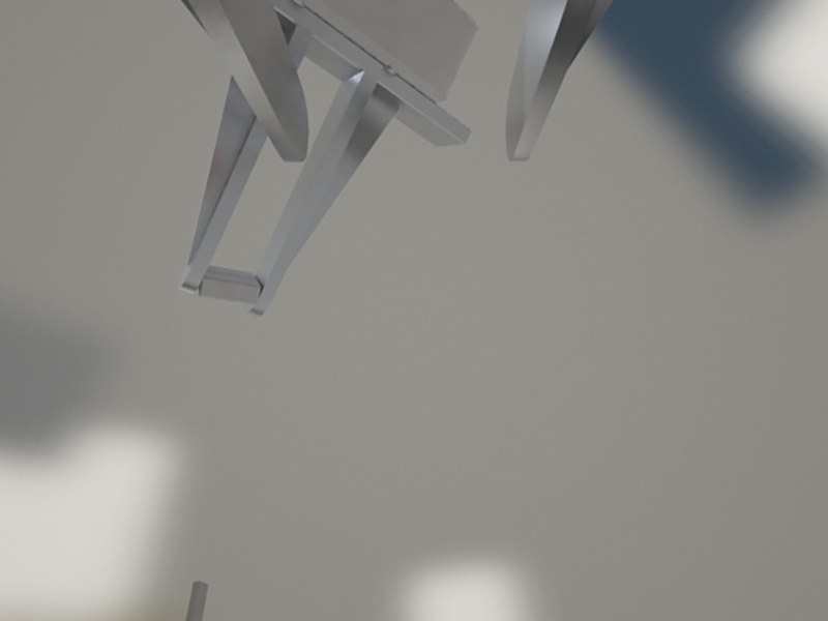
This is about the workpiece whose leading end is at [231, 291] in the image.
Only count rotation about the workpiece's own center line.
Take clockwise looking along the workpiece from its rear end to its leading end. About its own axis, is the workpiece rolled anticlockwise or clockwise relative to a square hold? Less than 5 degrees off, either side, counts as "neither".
Clockwise
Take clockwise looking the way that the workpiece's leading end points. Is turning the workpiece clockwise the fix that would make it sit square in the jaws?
No
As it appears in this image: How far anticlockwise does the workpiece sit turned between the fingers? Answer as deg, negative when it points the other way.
12
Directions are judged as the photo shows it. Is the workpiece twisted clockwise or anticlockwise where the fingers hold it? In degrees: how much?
Anticlockwise, 12 degrees
